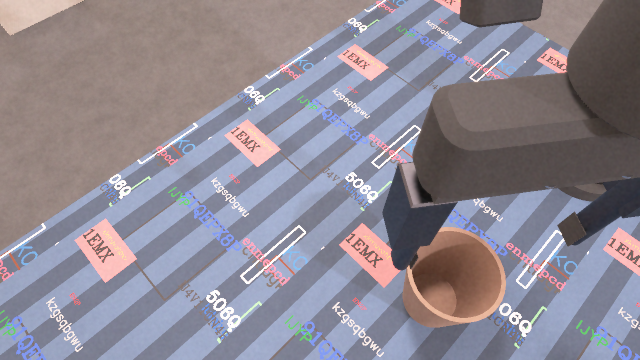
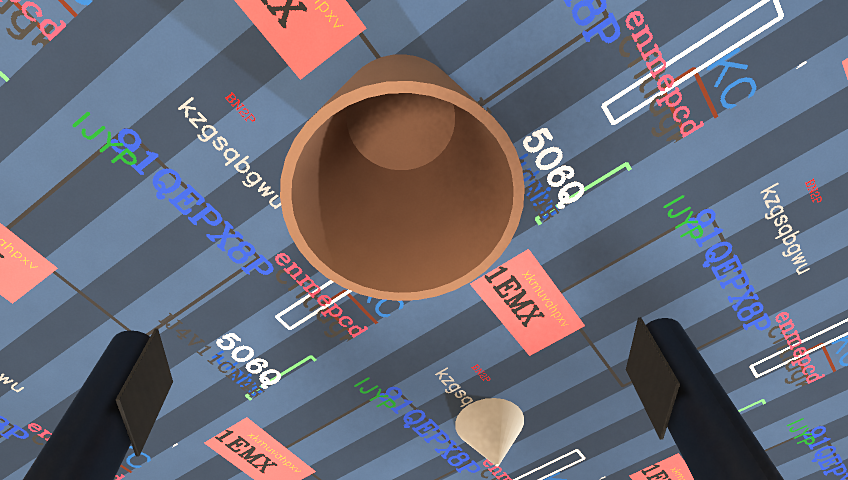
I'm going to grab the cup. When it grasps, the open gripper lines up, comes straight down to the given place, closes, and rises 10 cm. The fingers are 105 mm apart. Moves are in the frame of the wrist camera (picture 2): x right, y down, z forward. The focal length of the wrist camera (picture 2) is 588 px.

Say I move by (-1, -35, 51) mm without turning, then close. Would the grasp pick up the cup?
No
